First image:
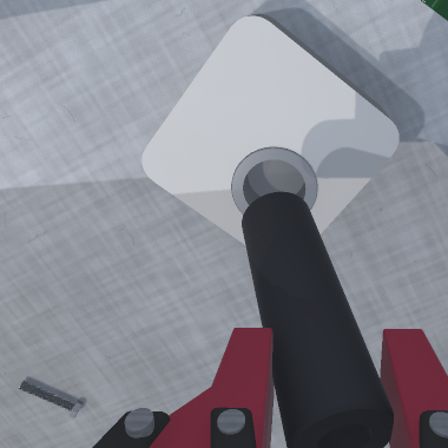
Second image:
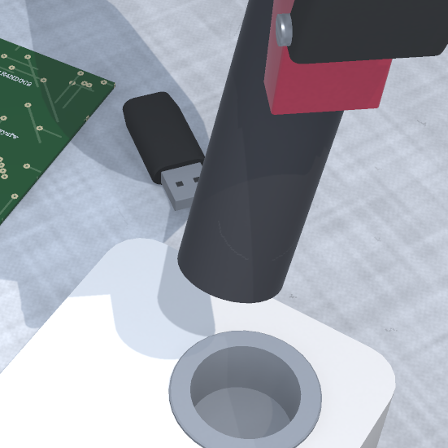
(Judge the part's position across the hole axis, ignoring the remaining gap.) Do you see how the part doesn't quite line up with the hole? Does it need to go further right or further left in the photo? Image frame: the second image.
It needs to go further right.
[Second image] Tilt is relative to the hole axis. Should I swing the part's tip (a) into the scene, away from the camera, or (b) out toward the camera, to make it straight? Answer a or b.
a
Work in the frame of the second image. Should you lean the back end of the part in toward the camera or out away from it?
toward
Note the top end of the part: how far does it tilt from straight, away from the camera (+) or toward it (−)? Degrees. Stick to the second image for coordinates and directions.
16.1°
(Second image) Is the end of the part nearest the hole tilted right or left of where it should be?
left
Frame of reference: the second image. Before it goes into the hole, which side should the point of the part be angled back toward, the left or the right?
It should be angled back toward the right.
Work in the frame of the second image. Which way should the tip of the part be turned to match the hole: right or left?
Right
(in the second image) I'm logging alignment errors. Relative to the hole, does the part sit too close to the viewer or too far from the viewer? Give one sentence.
It sits too far from the viewer.
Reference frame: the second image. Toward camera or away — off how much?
1.5 mm away from the camera.
